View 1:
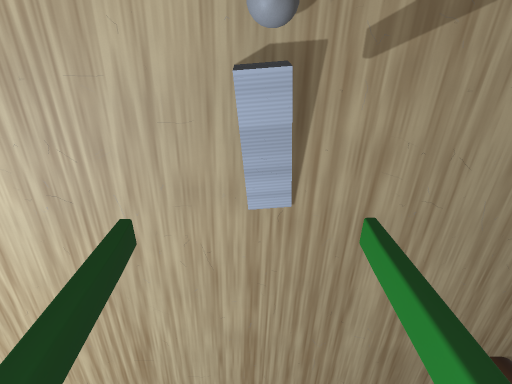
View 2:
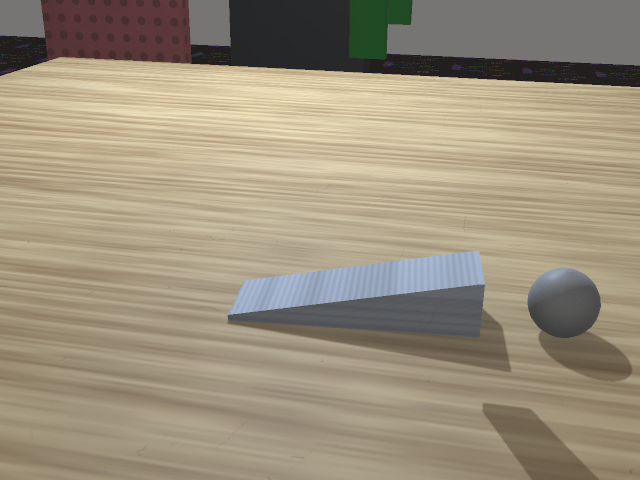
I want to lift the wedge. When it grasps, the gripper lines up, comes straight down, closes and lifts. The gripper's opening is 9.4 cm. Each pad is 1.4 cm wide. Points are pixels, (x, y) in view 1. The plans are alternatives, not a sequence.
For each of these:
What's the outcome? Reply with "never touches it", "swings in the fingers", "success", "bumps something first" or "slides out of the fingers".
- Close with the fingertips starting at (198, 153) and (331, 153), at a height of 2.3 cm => never touches it
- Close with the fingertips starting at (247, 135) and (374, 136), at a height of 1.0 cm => bumps something first
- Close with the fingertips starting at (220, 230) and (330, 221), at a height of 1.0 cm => never touches it
